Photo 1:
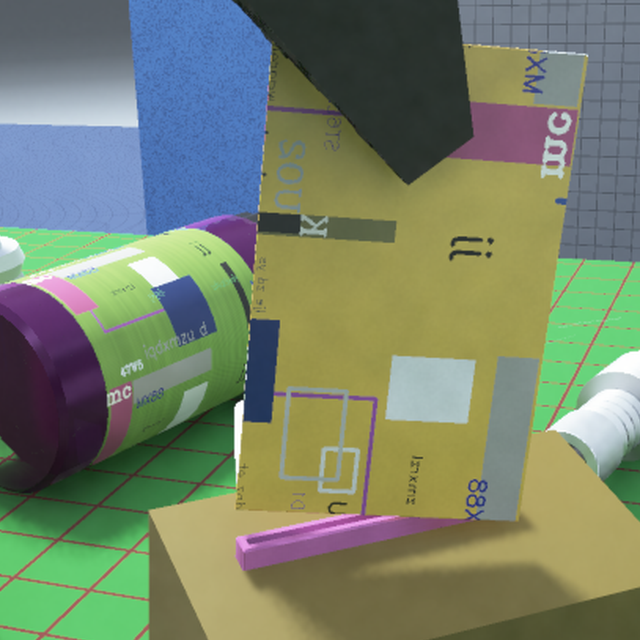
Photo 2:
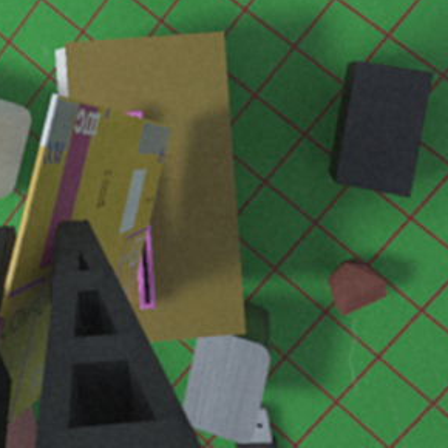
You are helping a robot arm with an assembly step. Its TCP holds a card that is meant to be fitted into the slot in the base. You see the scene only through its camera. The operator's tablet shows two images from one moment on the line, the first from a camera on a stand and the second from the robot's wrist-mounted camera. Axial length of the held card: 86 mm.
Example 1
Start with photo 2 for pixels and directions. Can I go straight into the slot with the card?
Not yet. Tilt the card's back end 16° right and 7° down in the image, pivoting on its leading end. Twist it 17° counterclockwise, as seen from its back end. Move the card 2.2 mm left and 1.8 mm up in the image. Then push it straight in.
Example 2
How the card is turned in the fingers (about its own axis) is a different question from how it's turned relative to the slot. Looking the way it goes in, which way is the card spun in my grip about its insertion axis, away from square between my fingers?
Clockwise
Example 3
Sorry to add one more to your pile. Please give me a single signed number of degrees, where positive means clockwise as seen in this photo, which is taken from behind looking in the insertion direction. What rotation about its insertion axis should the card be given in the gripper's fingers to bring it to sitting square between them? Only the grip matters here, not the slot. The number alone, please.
-18
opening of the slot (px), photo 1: (382,513)
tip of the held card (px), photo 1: (378,515)
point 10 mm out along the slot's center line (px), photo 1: (387,471)
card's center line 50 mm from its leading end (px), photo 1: (408,252)
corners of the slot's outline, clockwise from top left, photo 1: (249,538), (503,484), (507,489), (252,544)
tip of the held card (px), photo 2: (149,217)
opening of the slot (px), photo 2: (141,209)
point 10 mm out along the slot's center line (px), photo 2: (142,217)
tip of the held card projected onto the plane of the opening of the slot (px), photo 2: (148,216)
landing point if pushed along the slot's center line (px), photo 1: (377,521)
